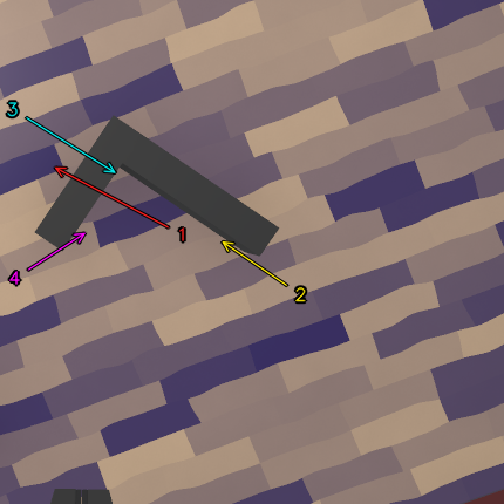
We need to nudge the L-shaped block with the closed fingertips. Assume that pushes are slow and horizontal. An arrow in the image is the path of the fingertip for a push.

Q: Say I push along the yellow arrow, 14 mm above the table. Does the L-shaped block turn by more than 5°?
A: No.

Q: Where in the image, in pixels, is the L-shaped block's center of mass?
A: (146, 191)

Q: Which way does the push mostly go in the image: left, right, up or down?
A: left

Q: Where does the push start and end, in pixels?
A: From (286, 285) to (223, 242)
